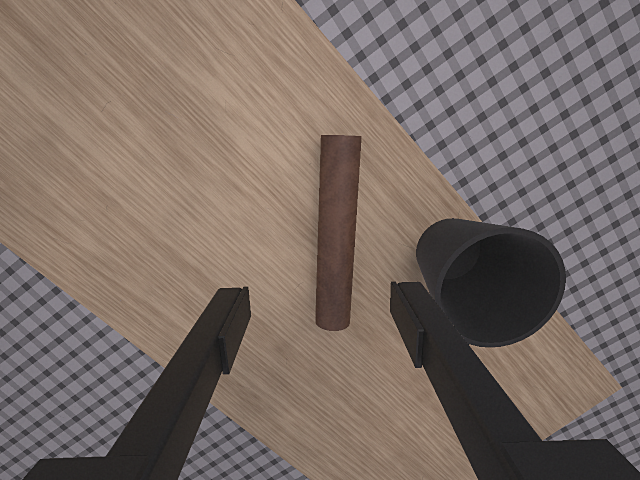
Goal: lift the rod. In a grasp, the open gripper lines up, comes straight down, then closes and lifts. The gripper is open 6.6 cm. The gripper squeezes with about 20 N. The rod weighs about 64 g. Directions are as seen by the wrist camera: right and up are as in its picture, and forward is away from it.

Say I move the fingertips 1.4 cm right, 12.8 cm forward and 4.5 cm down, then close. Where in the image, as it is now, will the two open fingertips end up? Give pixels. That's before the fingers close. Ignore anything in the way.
(297, 325) and (374, 323)

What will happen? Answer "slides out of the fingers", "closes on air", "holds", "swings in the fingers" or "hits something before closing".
holds
